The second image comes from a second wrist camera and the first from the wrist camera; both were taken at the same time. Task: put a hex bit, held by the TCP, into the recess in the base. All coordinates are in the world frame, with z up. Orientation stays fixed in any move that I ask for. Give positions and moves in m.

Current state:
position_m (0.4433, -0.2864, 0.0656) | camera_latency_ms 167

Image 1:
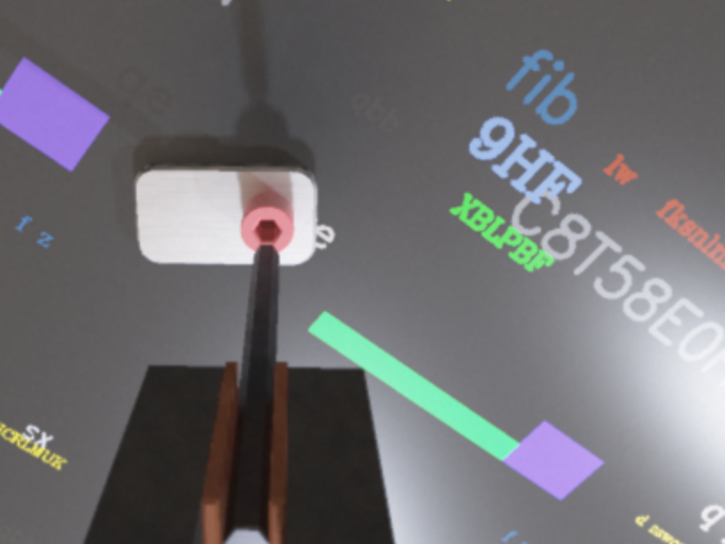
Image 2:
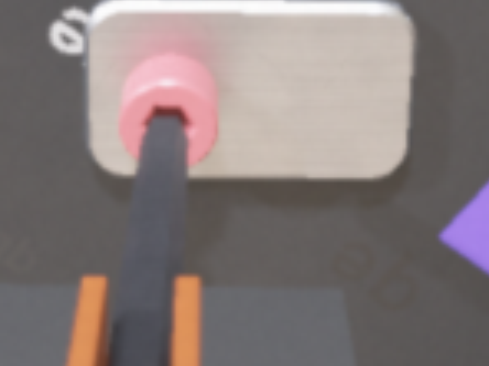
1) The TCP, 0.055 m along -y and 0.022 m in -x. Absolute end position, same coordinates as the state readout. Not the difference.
(0.4213, -0.3414, 0.0656)

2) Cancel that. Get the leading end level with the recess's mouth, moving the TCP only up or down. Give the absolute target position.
(0.4433, -0.2864, 0.0587)

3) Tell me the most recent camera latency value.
167 ms
